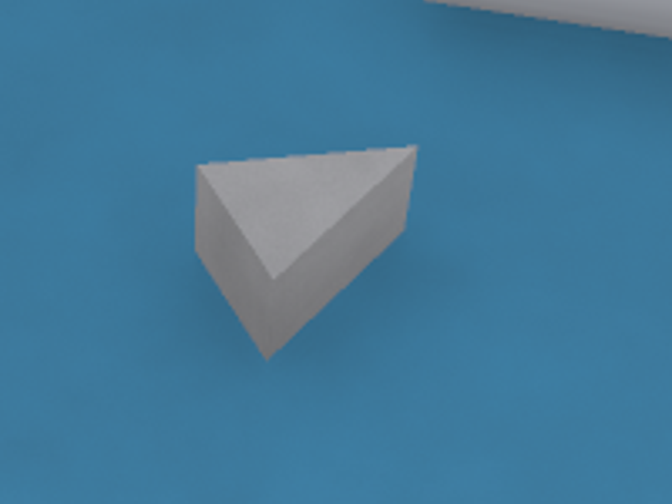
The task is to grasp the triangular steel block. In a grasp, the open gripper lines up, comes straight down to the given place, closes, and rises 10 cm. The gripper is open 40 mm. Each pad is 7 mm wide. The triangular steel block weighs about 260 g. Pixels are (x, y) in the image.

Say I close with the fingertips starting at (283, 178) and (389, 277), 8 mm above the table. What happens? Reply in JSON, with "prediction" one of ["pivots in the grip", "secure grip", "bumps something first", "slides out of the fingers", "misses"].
{"prediction": "secure grip"}
